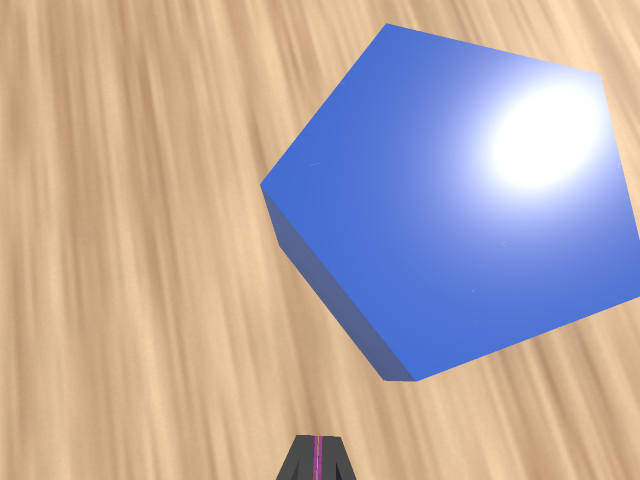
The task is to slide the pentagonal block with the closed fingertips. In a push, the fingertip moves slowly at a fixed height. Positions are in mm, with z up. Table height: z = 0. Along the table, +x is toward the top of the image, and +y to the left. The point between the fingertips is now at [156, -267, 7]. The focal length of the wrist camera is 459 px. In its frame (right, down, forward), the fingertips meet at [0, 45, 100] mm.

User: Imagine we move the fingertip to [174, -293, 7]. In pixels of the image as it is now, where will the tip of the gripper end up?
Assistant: [431, 362]

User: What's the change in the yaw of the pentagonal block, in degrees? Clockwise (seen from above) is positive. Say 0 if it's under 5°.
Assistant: -10
